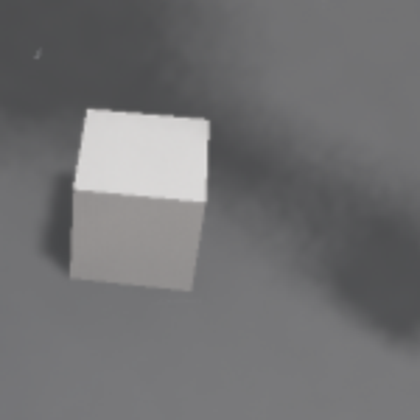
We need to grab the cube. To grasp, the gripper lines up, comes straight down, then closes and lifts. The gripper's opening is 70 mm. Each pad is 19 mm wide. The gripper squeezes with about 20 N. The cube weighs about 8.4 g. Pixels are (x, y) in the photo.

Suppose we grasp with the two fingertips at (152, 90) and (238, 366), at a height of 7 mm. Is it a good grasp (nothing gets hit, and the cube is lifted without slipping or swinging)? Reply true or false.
true
